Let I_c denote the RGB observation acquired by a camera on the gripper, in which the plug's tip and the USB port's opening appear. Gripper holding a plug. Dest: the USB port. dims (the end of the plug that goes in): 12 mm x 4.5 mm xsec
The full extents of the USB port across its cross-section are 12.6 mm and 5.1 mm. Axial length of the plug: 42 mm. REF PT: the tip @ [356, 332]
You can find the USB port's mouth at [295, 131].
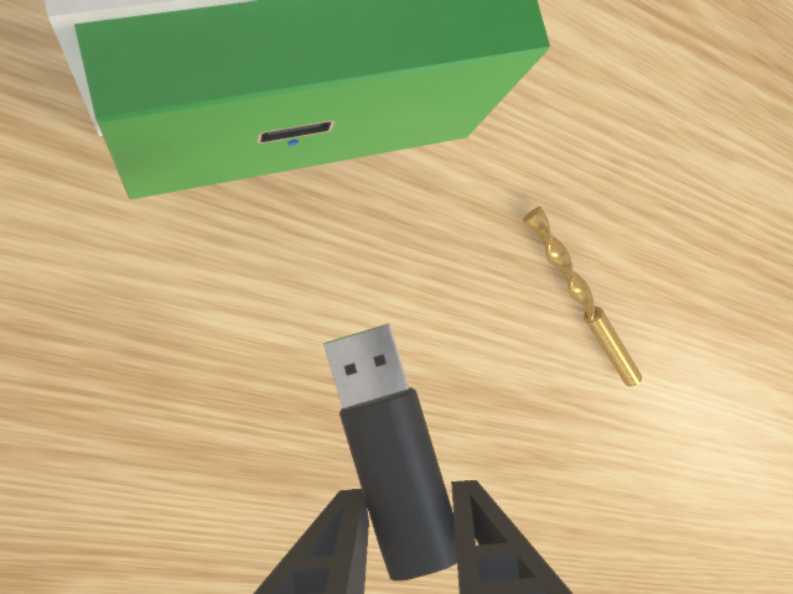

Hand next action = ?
Swing the plug's back end 3° to the left and 3° toward the viewer, pivoting on its tip. Twist it 17° clockwise, as seen from its back end. Shift the plug 2 mm to the left. Then push it straight in.
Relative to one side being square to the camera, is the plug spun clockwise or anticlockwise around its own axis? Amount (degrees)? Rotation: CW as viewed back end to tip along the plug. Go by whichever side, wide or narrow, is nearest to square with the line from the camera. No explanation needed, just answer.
6° anticlockwise
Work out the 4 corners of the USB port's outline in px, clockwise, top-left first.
[261, 133], [332, 120], [328, 130], [260, 142]
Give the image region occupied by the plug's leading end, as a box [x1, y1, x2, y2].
[322, 322, 390, 343]
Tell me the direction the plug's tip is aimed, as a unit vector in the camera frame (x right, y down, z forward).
[-0.29, -0.96, 0.03]
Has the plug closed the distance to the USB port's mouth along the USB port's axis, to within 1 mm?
no
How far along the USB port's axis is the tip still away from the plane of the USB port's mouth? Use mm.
37 mm
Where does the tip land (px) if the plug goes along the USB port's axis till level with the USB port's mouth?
[306, 130]
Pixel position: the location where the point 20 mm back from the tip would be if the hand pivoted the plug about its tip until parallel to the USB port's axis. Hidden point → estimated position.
[384, 444]
